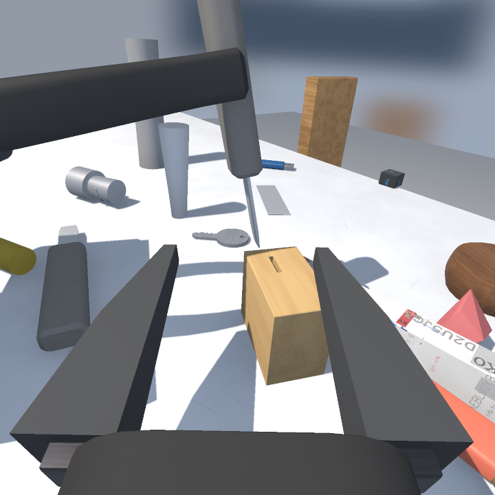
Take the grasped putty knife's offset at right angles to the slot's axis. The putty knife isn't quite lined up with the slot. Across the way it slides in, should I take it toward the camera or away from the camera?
toward
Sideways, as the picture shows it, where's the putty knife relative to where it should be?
Too far left
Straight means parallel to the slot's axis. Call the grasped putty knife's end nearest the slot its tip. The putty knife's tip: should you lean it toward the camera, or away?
away
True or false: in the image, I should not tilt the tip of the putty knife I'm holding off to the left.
False
